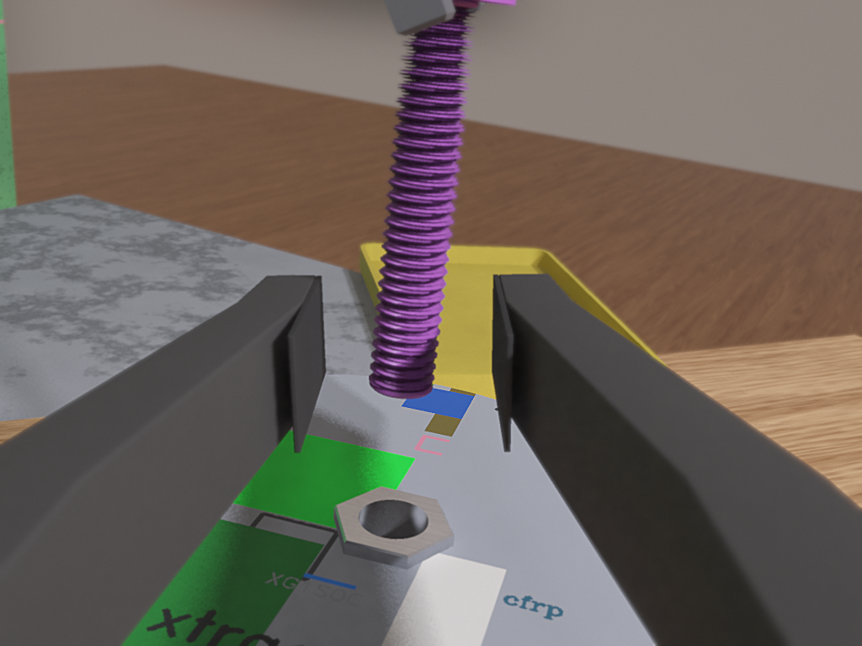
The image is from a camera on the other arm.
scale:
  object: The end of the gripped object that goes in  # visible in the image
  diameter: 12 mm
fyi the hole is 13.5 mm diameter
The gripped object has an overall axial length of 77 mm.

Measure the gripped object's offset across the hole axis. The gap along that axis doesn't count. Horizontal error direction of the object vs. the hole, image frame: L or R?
L
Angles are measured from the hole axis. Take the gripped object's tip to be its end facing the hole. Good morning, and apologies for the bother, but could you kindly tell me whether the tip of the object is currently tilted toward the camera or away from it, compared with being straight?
Toward
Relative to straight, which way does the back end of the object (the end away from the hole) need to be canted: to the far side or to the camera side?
Camera side
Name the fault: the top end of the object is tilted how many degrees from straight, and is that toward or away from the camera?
3 degrees away from the camera
